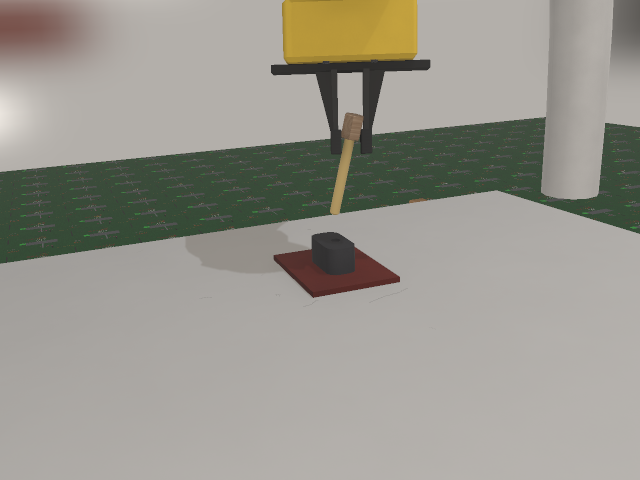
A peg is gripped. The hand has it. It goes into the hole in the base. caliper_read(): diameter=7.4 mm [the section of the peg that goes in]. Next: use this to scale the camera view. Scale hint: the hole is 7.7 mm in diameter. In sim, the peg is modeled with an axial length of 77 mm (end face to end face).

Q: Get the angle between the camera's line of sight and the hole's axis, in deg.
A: 72°
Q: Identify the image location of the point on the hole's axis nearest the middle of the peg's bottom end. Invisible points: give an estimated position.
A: (335, 215)
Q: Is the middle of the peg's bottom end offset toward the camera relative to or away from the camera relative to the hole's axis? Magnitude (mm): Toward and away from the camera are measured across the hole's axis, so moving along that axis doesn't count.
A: Unclear from this view: probably between 3.0 mm toward and 8.0 mm away. A closer look or another angle would help.
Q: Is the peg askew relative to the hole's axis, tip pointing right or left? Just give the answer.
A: left
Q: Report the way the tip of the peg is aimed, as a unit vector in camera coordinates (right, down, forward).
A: [-0.18, 0.92, 0.34]
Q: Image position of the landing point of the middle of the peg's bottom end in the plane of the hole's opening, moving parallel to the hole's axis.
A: (334, 238)
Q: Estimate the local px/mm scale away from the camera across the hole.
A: 0.4
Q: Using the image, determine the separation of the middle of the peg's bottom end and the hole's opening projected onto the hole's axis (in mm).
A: 19.7 mm
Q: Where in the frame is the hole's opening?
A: (335, 240)
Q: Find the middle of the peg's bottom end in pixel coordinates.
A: (334, 213)
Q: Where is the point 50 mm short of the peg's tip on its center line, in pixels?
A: (347, 150)
